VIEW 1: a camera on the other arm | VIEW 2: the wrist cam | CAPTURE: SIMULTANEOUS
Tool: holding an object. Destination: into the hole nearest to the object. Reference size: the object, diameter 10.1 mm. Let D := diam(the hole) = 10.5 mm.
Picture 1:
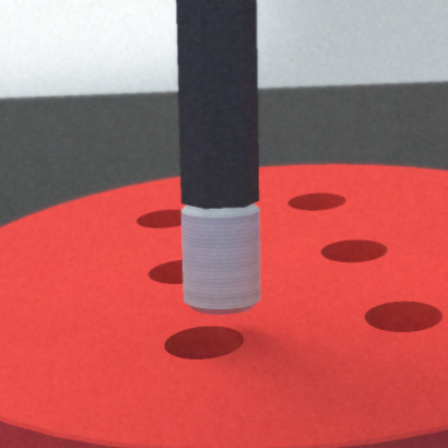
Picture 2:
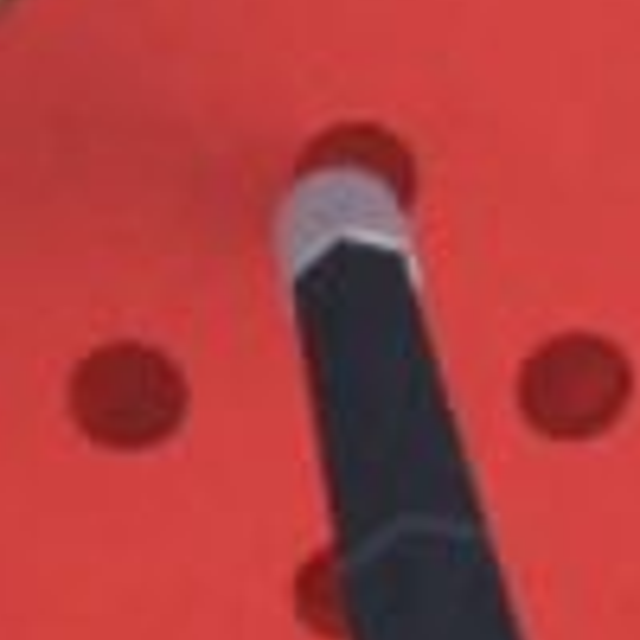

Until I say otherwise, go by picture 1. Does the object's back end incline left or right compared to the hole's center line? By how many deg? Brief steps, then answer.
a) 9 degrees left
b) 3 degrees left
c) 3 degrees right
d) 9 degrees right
Leading end at (222, 306)
30 mm back along its center line: (217, 74)
If it were straight, that would be at (203, 79)
The difference has a component of 14.9 px right
At about 8.1 px/mm, that's 14.9 / 8.1 = 1.8 mm
Its back end leans asin(1.8 / 30) = 3° that way, so its leading end points left
So: c
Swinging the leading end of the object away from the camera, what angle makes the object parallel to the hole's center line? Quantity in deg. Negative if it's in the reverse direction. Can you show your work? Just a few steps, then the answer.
If it were straight, the object would be seen about 68° from end-on
It's seen about 75° from end-on
Its back end leans 75 - 68 = 7° away from the camera, so its leading end points towards the camera
So: 7
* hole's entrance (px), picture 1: (204, 342)
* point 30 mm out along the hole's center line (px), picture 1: (184, 119)
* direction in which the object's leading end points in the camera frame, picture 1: [0.01, 0.98, 0.21]
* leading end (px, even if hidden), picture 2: (337, 221)
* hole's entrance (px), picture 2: (355, 181)
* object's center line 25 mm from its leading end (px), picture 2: (371, 364)
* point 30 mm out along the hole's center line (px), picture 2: (387, 291)
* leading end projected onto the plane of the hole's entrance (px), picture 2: (333, 206)
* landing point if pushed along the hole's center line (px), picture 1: (225, 338)
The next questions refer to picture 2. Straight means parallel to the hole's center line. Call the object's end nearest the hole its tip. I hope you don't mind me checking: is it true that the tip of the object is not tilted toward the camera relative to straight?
No
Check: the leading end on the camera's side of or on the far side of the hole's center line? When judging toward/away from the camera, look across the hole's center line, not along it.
far side
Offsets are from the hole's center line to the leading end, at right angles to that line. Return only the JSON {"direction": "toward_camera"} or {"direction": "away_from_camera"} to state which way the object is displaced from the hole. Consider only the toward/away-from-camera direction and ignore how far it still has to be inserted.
{"direction": "away_from_camera"}
